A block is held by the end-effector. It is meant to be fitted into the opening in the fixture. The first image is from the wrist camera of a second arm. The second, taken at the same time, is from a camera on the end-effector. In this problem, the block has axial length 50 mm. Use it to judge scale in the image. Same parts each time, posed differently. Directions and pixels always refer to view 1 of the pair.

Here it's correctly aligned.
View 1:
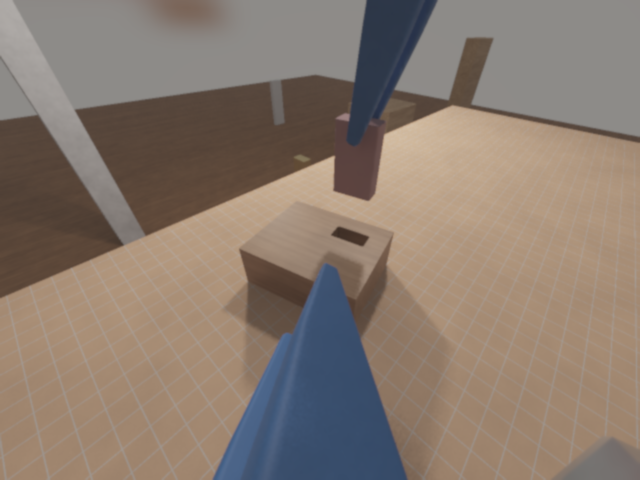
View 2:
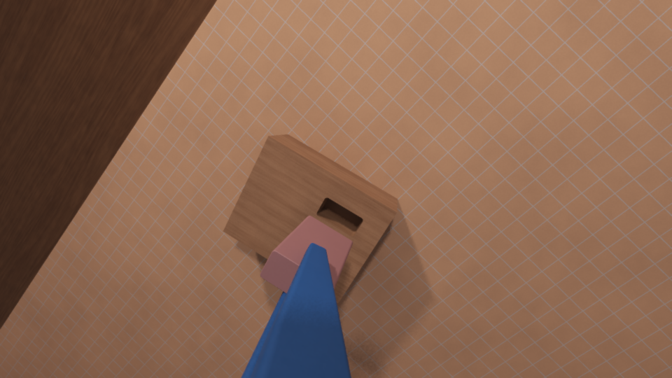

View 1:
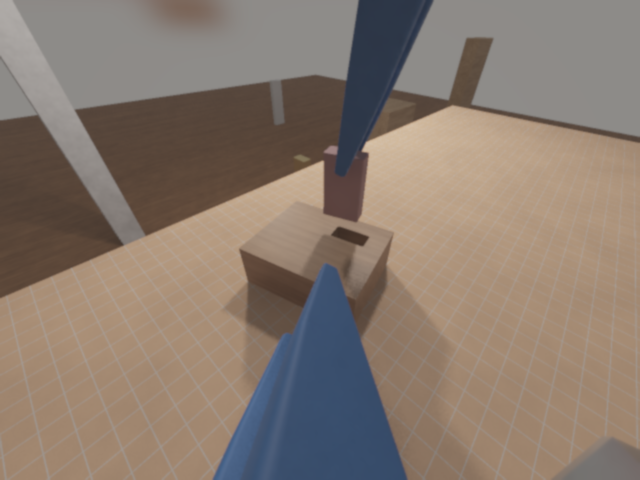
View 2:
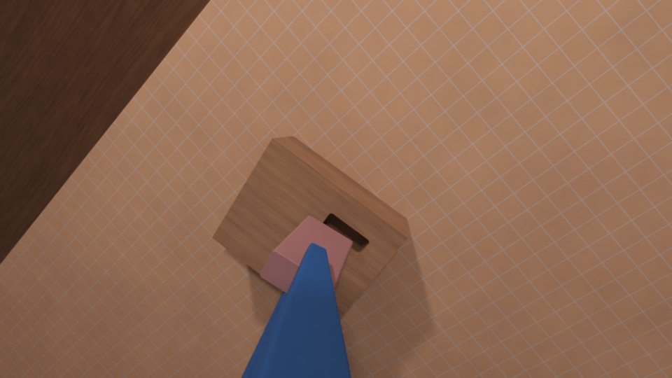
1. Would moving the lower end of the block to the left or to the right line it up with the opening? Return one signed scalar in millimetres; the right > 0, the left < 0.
7.5
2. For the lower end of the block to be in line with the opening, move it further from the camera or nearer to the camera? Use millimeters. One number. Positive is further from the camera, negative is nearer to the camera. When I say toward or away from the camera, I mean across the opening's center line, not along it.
-3.6
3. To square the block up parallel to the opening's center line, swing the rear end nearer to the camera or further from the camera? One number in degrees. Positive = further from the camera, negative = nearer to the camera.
0
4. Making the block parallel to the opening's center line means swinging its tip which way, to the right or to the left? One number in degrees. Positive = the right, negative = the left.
0
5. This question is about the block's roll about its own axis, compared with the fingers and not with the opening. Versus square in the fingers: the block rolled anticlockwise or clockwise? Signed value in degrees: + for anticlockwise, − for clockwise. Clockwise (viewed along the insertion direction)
0
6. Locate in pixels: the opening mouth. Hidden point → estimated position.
(350,235)
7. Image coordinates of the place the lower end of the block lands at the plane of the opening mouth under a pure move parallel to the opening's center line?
(341,232)

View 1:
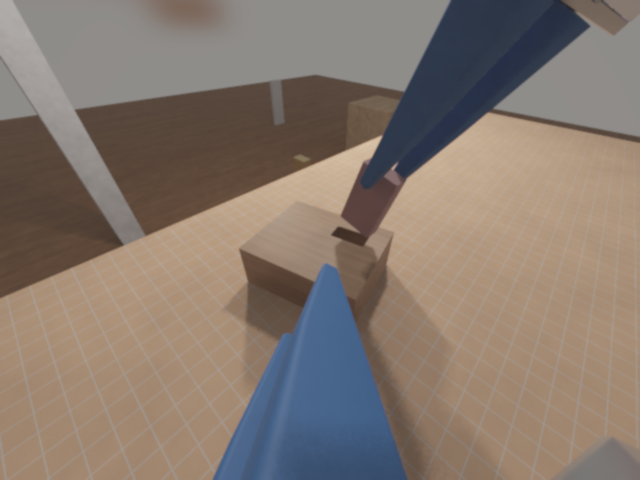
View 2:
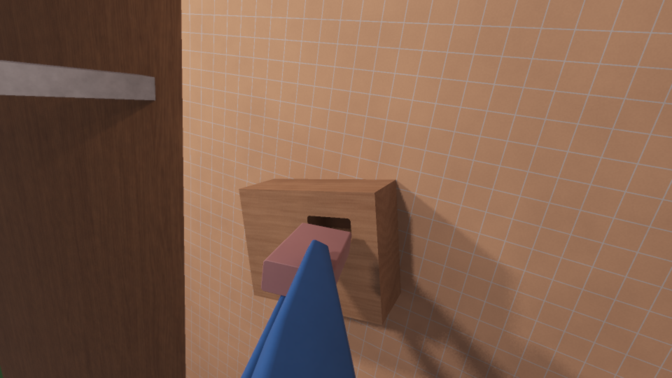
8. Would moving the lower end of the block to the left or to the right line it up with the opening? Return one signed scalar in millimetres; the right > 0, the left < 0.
-5.4
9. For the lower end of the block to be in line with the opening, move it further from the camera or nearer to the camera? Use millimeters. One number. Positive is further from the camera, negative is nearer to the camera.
2.3
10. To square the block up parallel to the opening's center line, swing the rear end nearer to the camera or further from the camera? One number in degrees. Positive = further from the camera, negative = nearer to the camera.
5
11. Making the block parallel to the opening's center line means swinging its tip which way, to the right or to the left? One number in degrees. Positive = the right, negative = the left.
15
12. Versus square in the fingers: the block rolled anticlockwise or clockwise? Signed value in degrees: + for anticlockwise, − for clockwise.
21
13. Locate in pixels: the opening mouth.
(350,235)
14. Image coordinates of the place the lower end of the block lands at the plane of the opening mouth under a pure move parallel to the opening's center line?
(356,238)

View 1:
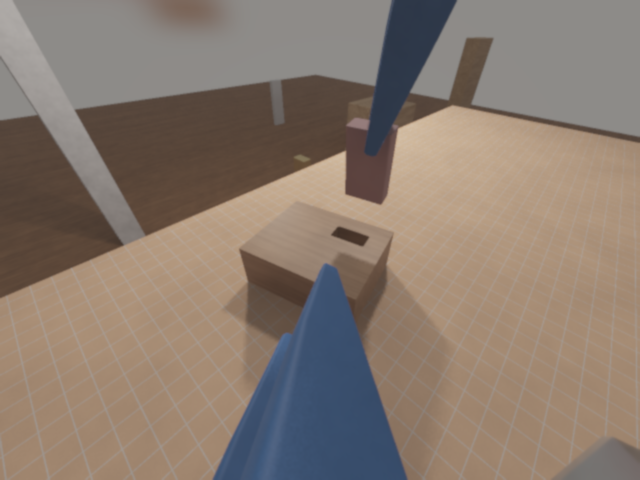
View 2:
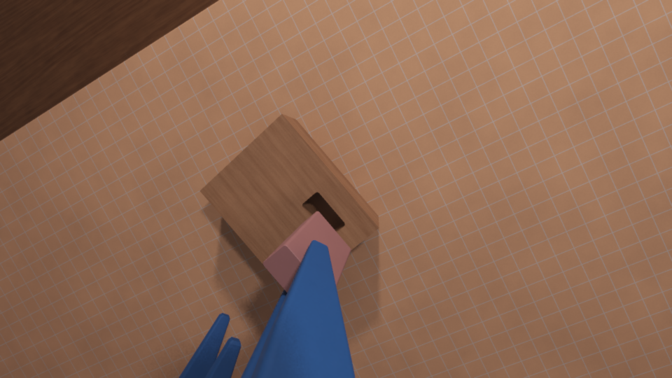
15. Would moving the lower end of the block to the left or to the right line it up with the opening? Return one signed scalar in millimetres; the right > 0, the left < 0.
-8.7
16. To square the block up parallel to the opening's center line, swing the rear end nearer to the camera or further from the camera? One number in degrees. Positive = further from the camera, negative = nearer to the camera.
6
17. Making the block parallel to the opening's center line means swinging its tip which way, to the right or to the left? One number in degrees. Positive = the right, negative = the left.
-2
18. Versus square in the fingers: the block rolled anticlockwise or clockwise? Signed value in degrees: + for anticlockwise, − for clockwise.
-19
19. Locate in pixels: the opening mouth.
(350,235)
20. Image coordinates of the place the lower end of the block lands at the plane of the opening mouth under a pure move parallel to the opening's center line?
(360,237)

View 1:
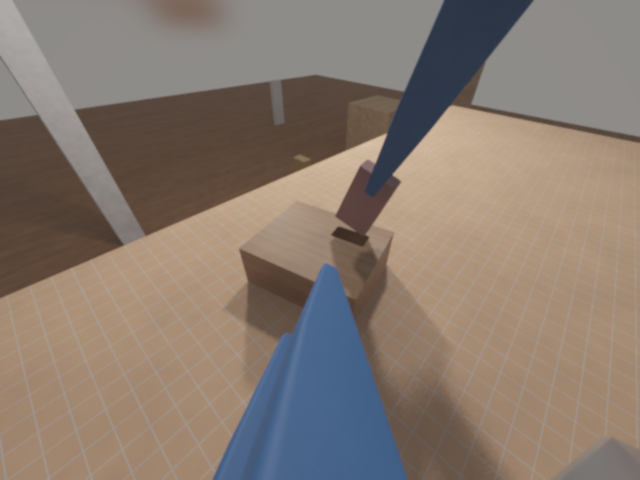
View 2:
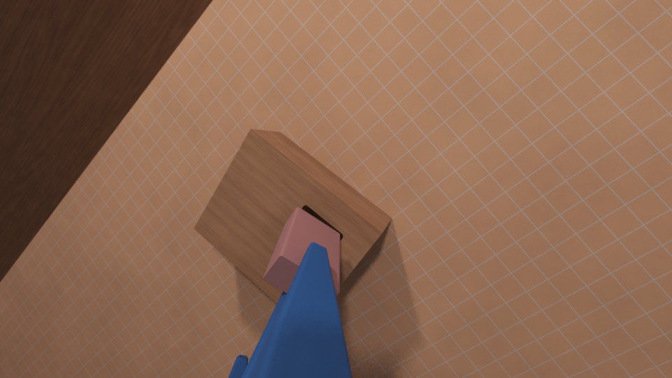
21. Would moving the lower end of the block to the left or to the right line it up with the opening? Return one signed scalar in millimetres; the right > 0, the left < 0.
-1.0
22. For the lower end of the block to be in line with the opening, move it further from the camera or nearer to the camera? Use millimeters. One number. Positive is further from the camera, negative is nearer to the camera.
-3.0
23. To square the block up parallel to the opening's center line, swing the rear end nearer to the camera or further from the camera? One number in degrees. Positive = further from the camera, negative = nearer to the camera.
7
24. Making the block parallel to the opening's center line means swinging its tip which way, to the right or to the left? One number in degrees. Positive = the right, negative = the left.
18
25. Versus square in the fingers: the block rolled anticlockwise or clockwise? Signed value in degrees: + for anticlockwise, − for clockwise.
-7
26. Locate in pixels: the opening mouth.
(350,235)
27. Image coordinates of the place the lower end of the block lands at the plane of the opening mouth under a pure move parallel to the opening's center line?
(351,233)
